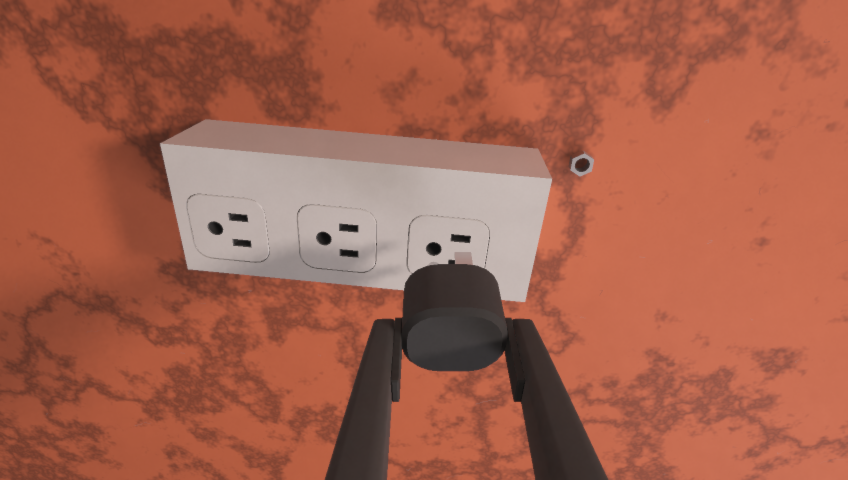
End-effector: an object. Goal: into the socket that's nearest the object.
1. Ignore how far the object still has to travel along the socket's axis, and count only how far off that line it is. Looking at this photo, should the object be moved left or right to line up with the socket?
It should be moved left.

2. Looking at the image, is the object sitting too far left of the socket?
No

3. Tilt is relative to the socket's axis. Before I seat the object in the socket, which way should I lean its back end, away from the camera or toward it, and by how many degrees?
Toward the camera, by 5.8 degrees.

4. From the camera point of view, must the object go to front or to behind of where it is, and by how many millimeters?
To behind, 4 mm

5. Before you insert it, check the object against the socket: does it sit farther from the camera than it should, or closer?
Closer

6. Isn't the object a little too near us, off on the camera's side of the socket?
Yes

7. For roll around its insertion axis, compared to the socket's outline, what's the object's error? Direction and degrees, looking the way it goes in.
Counterclockwise 3.7°

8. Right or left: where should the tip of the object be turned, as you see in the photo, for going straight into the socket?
right
